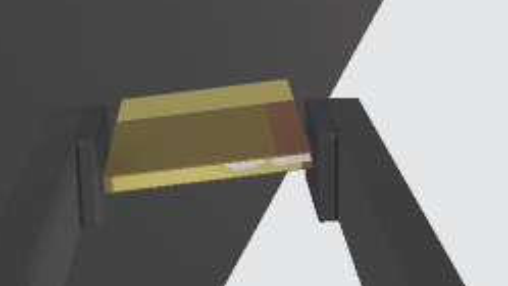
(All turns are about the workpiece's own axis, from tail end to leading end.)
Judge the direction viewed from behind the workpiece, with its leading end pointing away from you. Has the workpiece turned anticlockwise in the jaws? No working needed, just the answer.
Yes
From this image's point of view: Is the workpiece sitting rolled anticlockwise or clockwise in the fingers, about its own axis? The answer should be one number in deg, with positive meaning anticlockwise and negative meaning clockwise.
+6
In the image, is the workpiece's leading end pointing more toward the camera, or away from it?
Away
